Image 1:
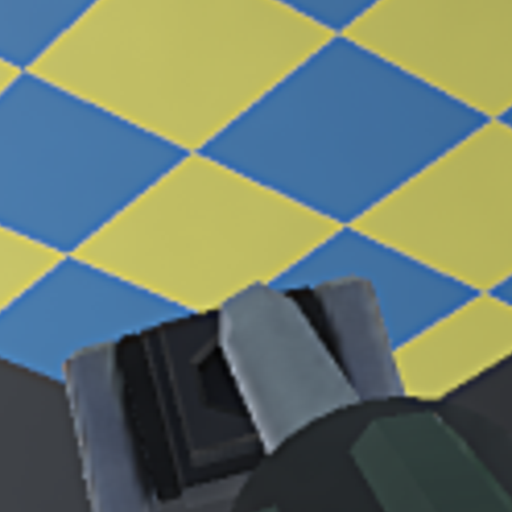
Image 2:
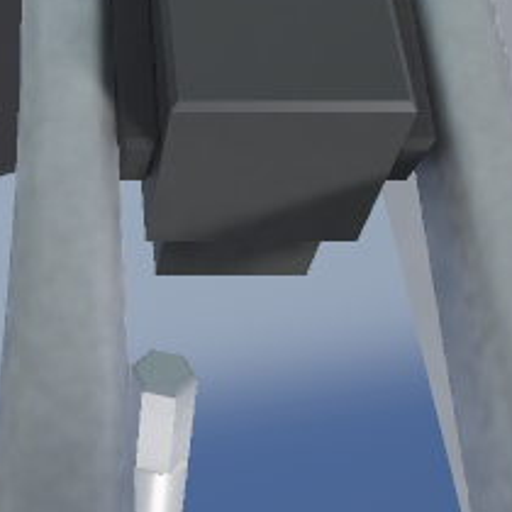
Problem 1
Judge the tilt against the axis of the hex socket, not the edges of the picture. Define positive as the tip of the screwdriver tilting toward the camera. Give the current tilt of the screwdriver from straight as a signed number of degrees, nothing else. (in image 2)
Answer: -20.8

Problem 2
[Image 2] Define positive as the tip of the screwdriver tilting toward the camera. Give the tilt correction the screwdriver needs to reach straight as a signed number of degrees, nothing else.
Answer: 20.8

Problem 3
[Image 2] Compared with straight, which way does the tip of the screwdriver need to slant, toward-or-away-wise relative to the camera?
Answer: Toward the camera

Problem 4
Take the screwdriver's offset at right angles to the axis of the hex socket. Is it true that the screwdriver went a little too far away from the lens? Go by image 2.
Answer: No

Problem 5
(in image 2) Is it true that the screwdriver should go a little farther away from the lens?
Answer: Yes

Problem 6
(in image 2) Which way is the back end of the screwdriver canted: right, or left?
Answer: It's canted right.

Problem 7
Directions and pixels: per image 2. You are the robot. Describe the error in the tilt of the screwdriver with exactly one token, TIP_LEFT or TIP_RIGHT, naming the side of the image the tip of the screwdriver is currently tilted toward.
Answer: TIP_LEFT

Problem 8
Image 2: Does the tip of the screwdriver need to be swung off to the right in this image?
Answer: Yes.

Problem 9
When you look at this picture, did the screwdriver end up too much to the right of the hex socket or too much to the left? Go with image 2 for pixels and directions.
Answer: left

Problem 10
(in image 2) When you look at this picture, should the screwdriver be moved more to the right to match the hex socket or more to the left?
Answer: right
